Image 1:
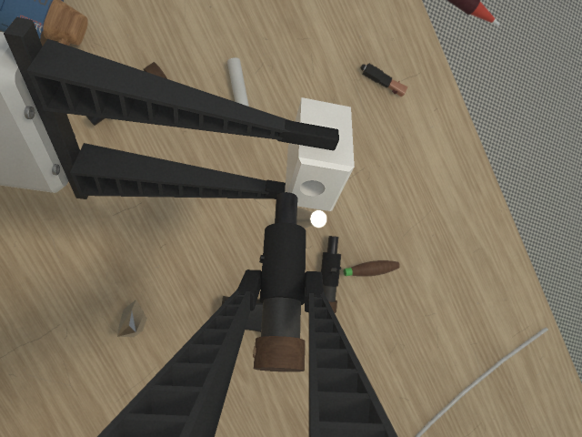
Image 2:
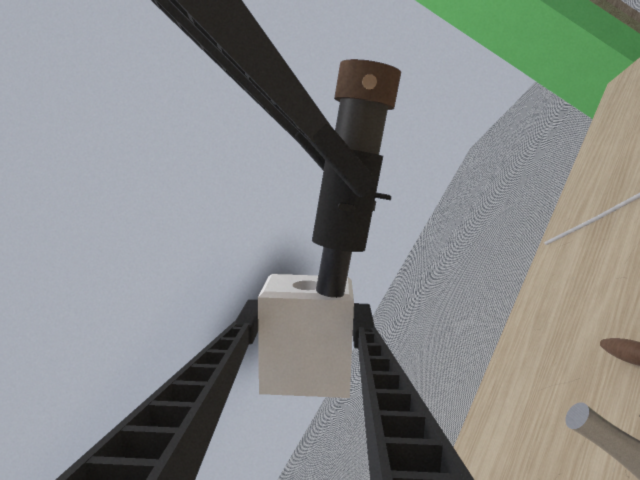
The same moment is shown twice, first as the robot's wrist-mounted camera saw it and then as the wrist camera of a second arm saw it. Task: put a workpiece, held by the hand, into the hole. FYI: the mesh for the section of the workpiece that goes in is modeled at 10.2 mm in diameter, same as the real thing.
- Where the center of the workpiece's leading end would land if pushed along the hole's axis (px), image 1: (287, 195)

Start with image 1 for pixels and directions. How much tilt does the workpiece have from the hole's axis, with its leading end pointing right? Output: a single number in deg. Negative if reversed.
-0.8
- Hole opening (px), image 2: (307, 285)
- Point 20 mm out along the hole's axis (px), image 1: (311, 225)

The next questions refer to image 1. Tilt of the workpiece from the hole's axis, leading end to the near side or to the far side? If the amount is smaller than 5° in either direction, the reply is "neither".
Near side

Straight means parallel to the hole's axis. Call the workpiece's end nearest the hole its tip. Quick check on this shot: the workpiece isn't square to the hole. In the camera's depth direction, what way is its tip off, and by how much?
Toward the camera, 8.5°

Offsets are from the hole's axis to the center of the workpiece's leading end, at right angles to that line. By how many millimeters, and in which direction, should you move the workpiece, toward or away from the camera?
6 mm toward the camera

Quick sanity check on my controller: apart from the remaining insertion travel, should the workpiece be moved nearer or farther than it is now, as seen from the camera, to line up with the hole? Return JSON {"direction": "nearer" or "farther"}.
{"direction": "nearer"}

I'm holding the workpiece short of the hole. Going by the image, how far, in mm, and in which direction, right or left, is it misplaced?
12 mm, left
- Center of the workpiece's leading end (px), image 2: (329, 292)
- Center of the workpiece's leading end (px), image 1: (286, 197)
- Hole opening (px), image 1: (312, 188)
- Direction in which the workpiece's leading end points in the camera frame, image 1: [0.04, -0.90, 0.43]
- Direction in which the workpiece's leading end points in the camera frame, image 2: [-0.17, 0.97, 0.18]
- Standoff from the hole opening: 1 mm
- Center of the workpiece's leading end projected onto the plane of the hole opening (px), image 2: (329, 295)
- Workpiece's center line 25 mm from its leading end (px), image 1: (284, 246)
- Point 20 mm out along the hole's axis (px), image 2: (308, 233)
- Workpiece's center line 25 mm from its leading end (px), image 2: (342, 223)

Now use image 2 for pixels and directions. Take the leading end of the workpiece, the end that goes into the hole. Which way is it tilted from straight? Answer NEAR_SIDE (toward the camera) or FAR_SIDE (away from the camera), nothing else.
NEAR_SIDE

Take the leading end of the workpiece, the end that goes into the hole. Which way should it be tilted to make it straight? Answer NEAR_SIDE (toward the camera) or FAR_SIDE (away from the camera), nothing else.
FAR_SIDE
